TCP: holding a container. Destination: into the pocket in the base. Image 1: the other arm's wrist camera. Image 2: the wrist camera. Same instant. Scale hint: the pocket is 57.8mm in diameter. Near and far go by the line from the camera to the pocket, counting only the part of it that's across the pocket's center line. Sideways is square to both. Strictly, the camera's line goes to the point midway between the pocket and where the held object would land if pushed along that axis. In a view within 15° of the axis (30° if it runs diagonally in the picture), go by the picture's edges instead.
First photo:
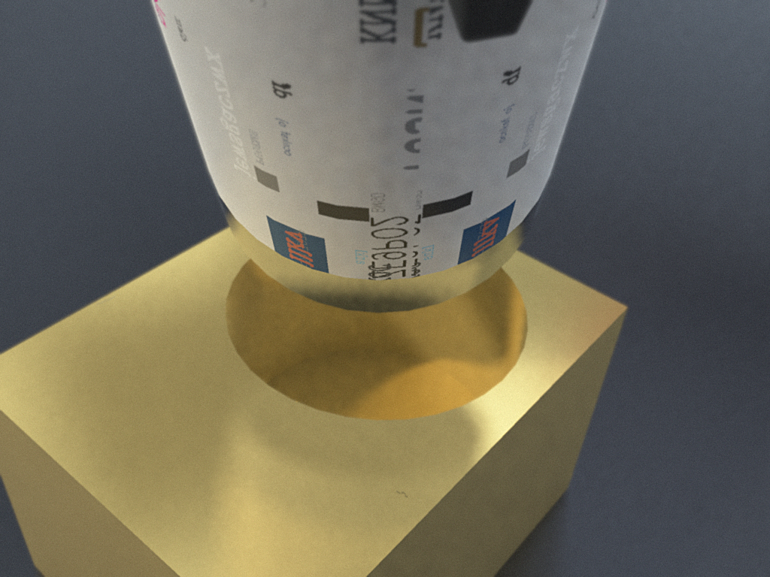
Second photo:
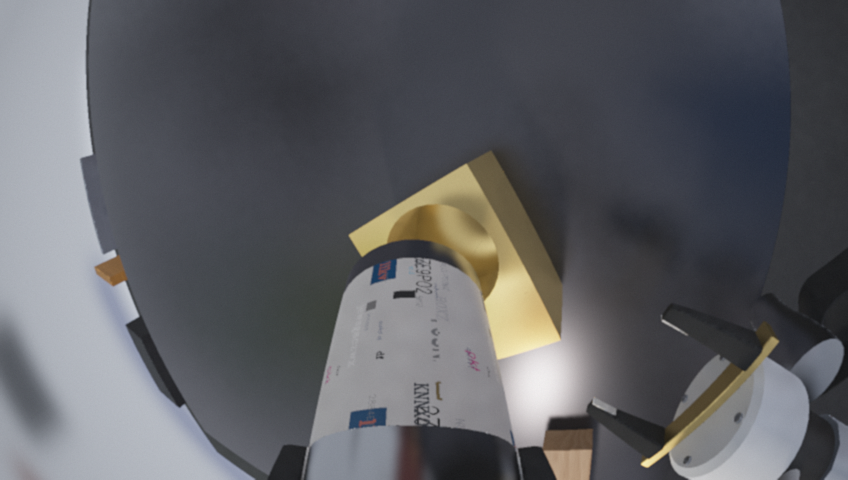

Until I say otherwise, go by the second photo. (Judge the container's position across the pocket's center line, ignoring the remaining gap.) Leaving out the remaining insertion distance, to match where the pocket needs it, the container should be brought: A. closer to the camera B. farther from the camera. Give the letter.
A
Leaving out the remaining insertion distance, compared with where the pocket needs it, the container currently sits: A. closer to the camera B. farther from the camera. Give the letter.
B
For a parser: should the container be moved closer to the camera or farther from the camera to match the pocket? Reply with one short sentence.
It should be moved closer to the camera.
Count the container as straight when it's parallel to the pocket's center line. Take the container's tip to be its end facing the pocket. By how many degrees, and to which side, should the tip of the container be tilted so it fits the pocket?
24.3° to the right
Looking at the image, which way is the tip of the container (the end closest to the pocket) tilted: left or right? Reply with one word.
left
